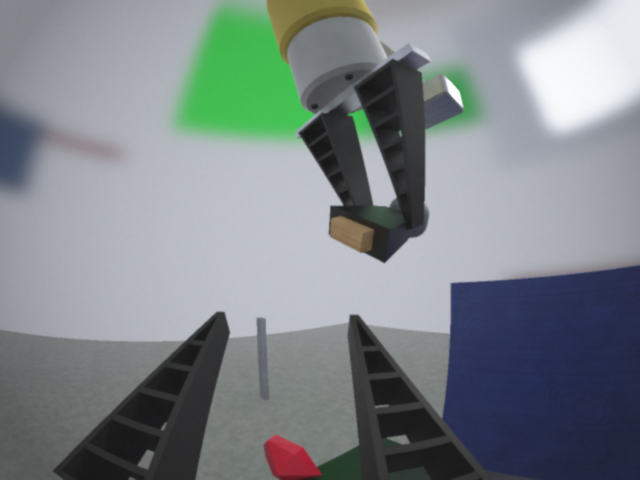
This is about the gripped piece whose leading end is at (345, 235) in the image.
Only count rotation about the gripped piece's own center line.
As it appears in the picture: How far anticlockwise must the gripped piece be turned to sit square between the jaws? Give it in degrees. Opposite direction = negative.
28.1

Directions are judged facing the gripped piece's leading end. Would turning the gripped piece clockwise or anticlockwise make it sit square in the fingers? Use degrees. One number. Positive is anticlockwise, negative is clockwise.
28.1
